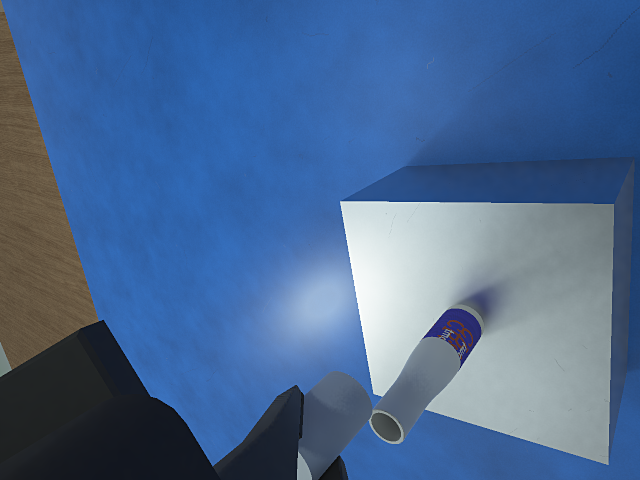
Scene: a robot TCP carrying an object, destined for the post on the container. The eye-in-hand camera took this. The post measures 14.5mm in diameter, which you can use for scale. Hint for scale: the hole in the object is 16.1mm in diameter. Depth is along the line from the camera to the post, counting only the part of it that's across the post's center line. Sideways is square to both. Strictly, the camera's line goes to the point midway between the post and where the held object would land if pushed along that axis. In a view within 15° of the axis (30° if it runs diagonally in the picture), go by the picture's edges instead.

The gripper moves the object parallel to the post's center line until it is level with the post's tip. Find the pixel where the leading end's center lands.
x=359, y=383
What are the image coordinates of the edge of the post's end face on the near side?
x=394, y=417
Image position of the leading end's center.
x=347, y=396
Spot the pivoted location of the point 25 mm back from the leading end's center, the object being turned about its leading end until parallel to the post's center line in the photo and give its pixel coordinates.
x=302, y=446
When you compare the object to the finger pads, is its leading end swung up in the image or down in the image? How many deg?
down, 1 degree
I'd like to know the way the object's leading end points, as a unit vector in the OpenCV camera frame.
[0.61, -0.37, 0.70]
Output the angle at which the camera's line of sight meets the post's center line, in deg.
53 degrees
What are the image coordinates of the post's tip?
x=385, y=427
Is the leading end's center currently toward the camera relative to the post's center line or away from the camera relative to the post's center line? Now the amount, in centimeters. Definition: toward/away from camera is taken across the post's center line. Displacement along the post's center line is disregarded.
toward, 0.81 cm
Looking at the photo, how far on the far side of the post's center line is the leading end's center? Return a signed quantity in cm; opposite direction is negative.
-0.81
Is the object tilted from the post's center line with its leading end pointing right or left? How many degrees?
right, 1 degree
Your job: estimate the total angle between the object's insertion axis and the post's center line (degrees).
2 degrees
